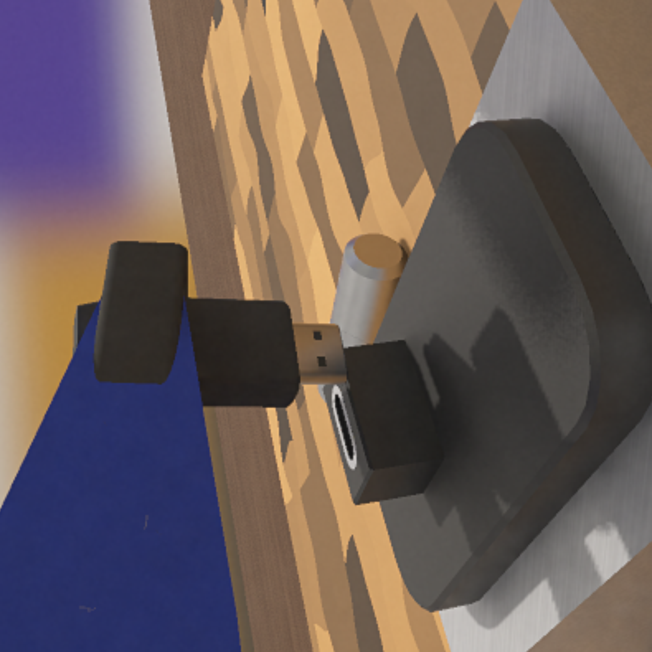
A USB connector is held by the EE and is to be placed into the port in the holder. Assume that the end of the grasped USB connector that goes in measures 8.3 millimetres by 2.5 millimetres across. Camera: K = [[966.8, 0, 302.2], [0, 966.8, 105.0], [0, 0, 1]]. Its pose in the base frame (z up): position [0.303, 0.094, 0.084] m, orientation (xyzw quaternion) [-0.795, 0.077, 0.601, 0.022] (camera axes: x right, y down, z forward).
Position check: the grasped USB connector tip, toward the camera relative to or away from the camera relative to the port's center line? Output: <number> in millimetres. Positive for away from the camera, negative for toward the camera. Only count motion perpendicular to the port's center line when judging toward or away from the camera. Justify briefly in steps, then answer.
Leading end at (341, 353), port at (344, 426)
Gap along the axis ≈ 0.6 mm
Pushed straight in, it lands at (345, 353)
Its miss has a component of 12.1 px toward the camera
Scale that way ≈ 2.24 px/mm
Offset = 12.1 / 2.24 = 5.4 mm
Answer: -5.4
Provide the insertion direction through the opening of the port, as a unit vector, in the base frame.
[0.00, 0.00, -1.00]
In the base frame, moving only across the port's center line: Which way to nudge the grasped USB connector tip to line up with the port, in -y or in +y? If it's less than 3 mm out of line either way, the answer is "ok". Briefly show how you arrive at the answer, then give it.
Move down in the image ≈ 8.9 mm, along [0.17, -0.99, 0.00]
Move away from the camera ≈ 5.4 mm, along [-0.99, -0.17, 0.00]
y: 8.9 × -0.99 + 5.4 × -0.17 = -9.7 mm
Answer: -y
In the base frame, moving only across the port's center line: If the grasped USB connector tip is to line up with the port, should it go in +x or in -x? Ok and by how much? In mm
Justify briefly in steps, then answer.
Move down in the image ≈ 8.9 mm, along [0.17, -0.99, 0.00]
Move away from the camera ≈ 5.4 mm, along [-0.99, -0.17, 0.00]
x: 8.9 × 0.17 + 5.4 × -0.99 = -3.8 mm
Answer: -x, 3.8 mm
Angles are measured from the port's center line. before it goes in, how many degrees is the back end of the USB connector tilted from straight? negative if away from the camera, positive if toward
+4°
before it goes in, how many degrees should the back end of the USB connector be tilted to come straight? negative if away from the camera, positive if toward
-4°
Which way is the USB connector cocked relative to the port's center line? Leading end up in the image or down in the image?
down
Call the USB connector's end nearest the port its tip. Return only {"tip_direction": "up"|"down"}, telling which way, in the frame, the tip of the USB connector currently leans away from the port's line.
{"tip_direction": "down"}
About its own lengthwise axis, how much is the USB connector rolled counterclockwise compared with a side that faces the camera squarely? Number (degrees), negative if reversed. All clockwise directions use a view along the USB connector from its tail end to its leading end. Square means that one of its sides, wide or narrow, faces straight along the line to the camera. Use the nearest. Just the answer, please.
30
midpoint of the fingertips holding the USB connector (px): (152, 306)
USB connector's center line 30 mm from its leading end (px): (103, 349)
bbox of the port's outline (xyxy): [335, 394, 353, 460]
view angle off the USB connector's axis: 70°
